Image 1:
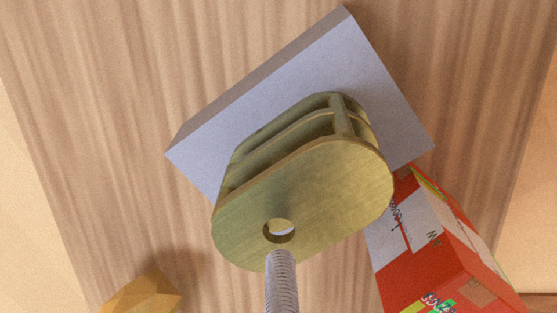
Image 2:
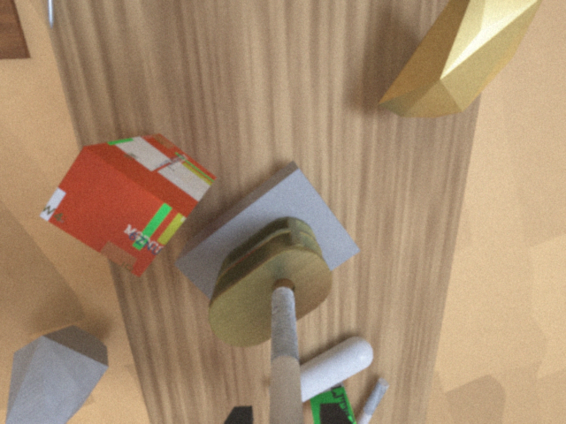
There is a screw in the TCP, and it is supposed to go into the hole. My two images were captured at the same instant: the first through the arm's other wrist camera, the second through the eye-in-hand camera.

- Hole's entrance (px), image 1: x=278, y=231
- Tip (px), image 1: x=280, y=259
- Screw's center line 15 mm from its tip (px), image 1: x=281, y=301
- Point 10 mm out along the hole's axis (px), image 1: x=277, y=255
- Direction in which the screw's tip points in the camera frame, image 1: [-0.01, -0.40, 0.92]
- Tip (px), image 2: x=283, y=295
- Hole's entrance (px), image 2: x=283, y=288
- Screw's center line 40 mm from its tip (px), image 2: x=286, y=407
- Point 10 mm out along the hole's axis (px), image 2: x=285, y=304
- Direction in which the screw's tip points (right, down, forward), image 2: [-0.01, -0.40, 0.92]
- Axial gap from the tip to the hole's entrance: 9 mm
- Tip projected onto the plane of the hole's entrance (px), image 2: x=281, y=282
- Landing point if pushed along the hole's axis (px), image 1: x=281, y=238
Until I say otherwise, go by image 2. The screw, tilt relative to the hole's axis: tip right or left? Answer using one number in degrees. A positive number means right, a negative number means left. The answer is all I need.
3
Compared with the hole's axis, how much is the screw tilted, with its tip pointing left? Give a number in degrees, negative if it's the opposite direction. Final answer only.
-3
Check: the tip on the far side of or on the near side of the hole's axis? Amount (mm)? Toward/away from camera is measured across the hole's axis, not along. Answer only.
Near side, 3 mm
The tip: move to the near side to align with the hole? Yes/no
No
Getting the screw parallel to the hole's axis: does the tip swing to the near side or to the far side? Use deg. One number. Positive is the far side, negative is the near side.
4
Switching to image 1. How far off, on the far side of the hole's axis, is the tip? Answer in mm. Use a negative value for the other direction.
3
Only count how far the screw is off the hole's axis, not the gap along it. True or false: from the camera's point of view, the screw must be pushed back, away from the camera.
False
